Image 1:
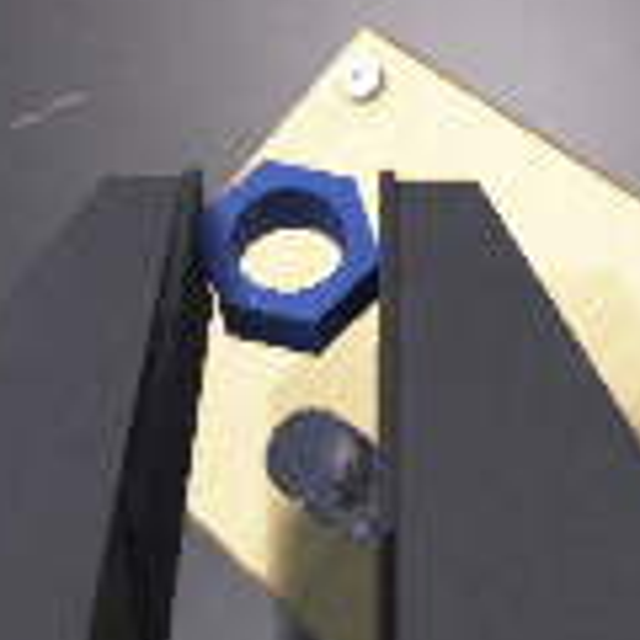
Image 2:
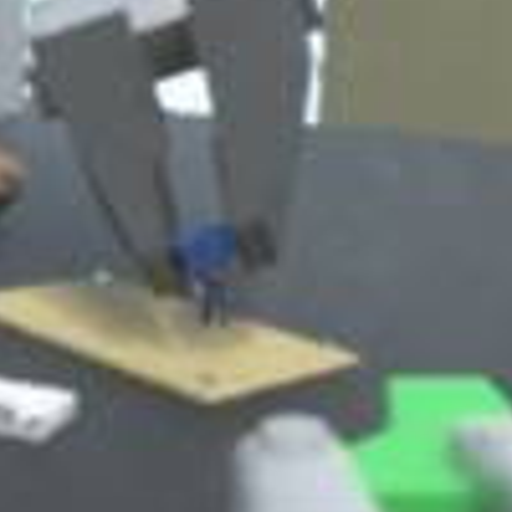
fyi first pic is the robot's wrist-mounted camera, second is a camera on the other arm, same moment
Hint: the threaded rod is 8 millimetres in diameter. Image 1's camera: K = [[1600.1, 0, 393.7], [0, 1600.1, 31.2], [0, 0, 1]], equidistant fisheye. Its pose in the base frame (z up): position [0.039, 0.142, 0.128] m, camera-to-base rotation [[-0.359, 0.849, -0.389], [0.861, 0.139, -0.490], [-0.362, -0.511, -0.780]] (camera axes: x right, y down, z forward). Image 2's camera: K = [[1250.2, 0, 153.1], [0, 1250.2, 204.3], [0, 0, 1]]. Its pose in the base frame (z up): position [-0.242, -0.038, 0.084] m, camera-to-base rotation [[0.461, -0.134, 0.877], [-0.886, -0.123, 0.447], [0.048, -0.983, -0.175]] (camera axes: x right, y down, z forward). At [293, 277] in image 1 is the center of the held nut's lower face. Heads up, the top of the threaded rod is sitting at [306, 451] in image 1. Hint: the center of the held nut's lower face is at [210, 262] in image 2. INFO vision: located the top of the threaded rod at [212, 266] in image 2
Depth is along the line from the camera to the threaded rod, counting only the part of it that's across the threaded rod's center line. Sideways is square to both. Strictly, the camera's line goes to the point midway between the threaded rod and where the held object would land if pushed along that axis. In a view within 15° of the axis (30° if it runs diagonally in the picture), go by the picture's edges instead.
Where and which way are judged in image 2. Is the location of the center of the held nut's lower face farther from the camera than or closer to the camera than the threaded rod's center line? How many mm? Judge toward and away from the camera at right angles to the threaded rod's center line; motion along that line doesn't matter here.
Closer, 13 mm

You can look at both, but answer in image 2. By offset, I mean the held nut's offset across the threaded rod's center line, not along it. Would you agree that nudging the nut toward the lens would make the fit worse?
Yes

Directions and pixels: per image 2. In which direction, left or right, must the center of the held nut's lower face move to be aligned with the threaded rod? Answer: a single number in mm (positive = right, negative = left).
1

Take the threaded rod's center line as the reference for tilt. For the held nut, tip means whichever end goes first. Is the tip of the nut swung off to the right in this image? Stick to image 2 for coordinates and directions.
Yes.

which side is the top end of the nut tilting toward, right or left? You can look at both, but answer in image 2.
left
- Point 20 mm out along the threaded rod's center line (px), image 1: [187, 365]
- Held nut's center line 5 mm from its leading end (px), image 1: [289, 248]
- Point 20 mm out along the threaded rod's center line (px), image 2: [217, 183]
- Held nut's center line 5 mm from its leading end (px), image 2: [203, 242]
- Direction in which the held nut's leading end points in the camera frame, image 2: [0.32, 0.93, 0.17]
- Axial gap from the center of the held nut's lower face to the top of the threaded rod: 4 mm
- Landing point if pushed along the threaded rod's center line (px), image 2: [209, 279]
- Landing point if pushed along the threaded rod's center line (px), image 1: [313, 296]

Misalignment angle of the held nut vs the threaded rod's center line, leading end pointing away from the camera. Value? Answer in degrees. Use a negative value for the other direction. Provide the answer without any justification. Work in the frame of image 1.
15

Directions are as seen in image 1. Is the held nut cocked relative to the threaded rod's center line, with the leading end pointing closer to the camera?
No

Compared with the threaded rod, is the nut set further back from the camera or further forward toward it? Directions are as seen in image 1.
Further back

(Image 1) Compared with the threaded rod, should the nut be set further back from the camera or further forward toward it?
Further forward
